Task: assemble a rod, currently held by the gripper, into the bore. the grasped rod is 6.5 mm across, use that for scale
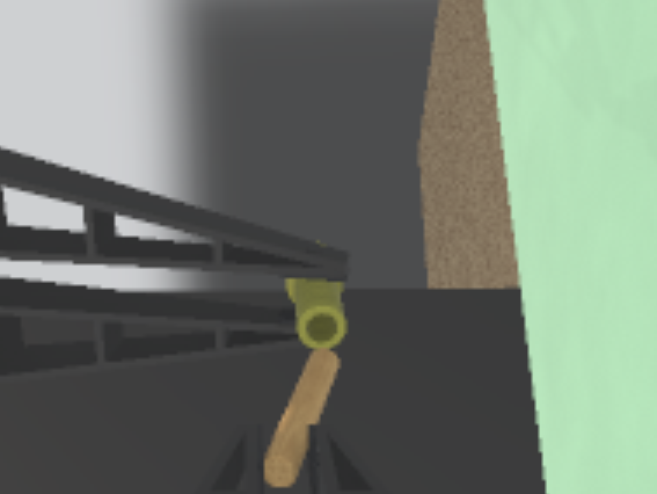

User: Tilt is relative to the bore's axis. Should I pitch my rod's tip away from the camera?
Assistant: No.

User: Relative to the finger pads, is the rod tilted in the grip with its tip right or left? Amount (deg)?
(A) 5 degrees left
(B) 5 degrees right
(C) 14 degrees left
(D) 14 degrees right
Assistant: D

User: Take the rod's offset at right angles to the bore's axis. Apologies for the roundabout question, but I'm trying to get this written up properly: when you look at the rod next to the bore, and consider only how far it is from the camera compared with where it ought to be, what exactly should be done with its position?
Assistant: Move it closer to the camera

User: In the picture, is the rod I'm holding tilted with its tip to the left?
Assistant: No

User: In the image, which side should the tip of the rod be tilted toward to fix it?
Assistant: Left

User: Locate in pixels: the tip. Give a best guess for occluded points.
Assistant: [324, 360]

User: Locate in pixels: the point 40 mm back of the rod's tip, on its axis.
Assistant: [284, 457]

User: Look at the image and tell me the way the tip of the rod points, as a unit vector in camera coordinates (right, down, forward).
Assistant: [0.27, -0.49, 0.83]

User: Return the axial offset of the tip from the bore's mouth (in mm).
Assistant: 9.5 mm

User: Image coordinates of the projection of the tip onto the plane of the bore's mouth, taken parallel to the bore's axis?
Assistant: [321, 341]
